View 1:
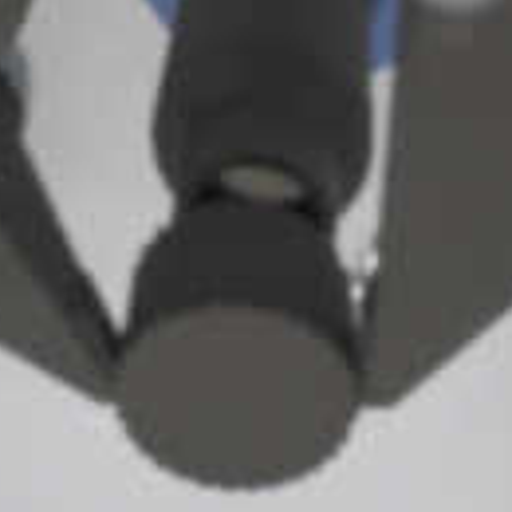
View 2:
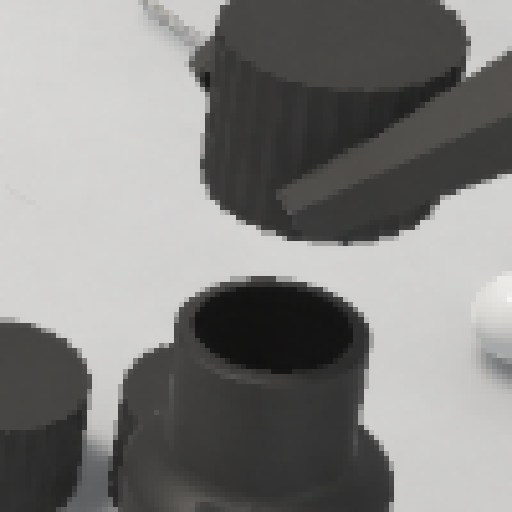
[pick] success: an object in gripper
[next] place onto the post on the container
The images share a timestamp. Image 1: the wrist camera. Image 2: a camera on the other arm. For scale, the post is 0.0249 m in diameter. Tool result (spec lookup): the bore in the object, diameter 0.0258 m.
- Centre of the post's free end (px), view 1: (253, 232)
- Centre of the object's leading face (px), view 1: (242, 301)
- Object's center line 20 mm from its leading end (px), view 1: (236, 403)
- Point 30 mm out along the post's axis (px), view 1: (240, 368)
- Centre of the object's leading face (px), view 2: (319, 179)
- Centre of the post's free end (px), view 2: (272, 327)
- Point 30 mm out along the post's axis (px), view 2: (294, 122)
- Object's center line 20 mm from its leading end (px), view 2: (341, 35)
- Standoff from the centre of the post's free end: 21.4 mm
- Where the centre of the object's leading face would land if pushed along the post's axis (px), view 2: (303, 323)
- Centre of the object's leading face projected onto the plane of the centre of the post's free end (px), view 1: (252, 207)
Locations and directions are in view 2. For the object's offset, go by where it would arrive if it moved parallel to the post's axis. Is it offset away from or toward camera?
Away
